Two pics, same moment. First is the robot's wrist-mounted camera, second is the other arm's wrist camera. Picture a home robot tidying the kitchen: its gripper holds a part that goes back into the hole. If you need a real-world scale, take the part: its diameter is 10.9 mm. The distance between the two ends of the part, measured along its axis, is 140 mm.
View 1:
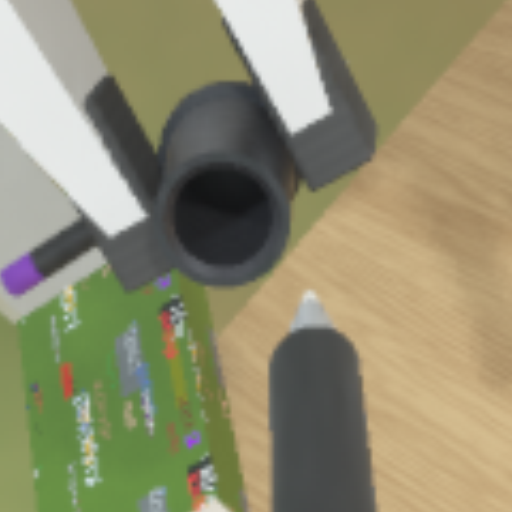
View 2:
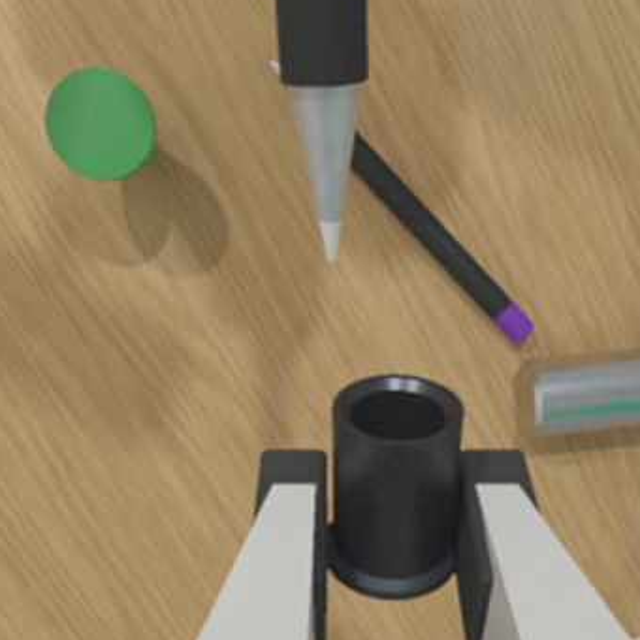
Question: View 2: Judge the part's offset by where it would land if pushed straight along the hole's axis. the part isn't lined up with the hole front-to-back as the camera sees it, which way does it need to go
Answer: forward, toward the camera
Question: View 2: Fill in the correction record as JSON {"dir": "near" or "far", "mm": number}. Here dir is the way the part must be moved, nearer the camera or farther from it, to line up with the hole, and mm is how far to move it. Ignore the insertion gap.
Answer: {"dir": "near", "mm": 8.0}
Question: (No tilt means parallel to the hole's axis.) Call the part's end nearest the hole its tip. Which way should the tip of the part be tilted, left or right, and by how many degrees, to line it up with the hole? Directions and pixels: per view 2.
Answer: Left, 2 degrees
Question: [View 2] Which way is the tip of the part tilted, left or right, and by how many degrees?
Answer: Right, 2 degrees
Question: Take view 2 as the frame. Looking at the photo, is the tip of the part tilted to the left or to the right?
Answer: To the right.
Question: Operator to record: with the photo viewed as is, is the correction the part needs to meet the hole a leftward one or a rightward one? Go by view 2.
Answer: Rightward
